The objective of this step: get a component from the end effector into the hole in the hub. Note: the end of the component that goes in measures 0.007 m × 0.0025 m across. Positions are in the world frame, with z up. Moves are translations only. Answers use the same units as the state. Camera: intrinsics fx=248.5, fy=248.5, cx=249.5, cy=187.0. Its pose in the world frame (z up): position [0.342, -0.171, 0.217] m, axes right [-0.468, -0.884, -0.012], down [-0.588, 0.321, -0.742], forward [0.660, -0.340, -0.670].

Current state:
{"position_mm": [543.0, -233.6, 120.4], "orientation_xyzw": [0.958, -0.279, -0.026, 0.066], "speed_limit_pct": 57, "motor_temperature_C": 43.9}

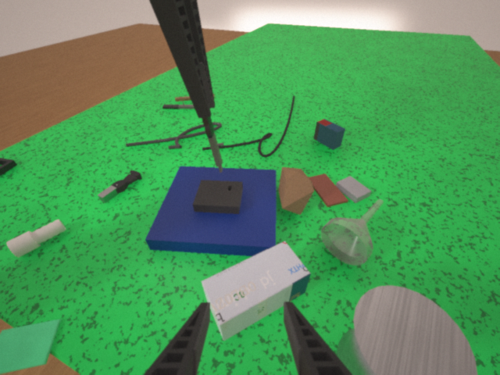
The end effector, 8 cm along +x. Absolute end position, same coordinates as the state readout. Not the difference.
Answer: [623.0, -233.6, 120.4]
